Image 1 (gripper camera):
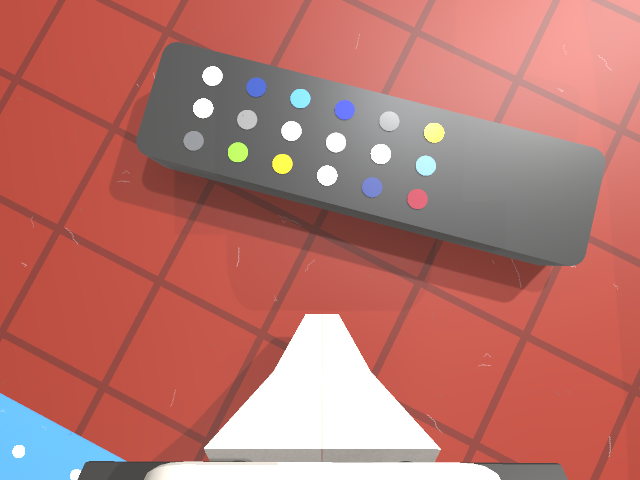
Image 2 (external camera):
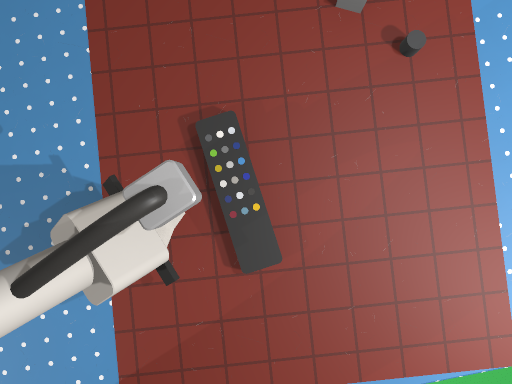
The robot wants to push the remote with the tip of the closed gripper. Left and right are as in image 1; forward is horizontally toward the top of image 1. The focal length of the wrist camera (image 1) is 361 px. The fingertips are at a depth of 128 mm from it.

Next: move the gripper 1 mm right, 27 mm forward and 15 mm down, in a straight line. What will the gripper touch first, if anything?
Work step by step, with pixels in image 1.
Path of the gripper's tip: [322, 319] to [325, 244]
Height above the table: 10 mm to -5 mm
After 18 mm, a finger hits the table at [324, 279].
Answer: The table
